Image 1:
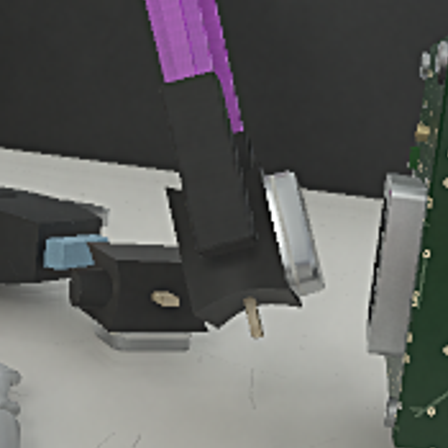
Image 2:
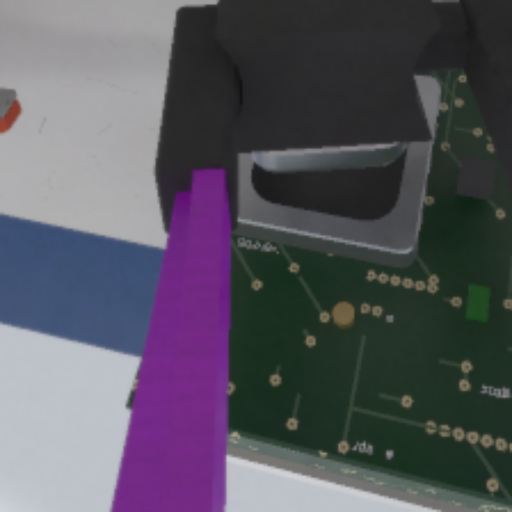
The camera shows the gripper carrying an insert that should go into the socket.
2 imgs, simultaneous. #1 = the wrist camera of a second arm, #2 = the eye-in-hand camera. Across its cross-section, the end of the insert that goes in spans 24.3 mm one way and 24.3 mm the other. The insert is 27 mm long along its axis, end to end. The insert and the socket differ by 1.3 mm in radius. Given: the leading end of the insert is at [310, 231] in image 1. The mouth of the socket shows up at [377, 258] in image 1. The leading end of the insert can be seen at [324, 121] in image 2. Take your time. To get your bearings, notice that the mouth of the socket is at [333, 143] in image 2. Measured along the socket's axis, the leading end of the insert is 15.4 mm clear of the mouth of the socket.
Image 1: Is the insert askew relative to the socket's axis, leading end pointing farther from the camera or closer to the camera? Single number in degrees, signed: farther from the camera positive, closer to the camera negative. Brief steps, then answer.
If it were straight, the insert would be seen about 92° from end-on
It's seen about 92° from end-on
Its tail end leans 92 - 92 = 0°
So: 0
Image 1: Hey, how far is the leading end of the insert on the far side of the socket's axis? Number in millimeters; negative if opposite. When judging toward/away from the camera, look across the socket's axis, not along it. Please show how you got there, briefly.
Image 1: leading end at [310, 231], socket at [377, 258]
Image 2: leading end at [324, 121], socket at [333, 143]
Let g be the gap along the axis, d the offset away from image 1's camera, and s the offset downward in image 1
s ≈ -3.8 mm
In image 1 it looks 15.4 mm out along the axis: 1.0 g + 0.03 d = 15.4
In image 2 it looks -1.0 mm across the axis (right is positive): 0.98 d + 0.19 s = -1.0
Solving: g = 15.4 mm, d = -0.3 mm
So: -0.3
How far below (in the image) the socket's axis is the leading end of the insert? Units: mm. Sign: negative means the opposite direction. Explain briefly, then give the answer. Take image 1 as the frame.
Leading end at [310, 231], socket at [377, 258]
Gap along the axis ≈ 15.4 mm
Pushed straight in, it lands at [379, 241]
Its miss has a component of 17.7 px up in the image
Scale that way ≈ 4.6 px/mm
Offset = 17.7 / 4.6 = 3.8 mm
So: -3.8
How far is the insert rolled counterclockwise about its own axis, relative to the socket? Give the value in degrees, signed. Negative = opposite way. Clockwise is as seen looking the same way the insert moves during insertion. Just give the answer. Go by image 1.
+18
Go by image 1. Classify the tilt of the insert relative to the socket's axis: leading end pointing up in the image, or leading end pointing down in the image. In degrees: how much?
up, 22°
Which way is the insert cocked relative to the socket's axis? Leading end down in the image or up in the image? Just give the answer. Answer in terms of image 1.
up
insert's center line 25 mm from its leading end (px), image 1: [200, 259]
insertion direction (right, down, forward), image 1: [0.99, 0.13, -0.03]
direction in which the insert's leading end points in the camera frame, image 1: [0.97, -0.24, -0.05]
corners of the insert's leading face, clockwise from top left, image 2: [253, 83], [383, 75], [405, 164], [254, 174]
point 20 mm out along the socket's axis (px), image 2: [326, 87]
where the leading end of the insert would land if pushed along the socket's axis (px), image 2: [329, 162]
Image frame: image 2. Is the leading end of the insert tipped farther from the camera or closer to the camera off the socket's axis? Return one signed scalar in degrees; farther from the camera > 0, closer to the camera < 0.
-21
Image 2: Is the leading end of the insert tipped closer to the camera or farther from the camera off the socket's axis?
closer
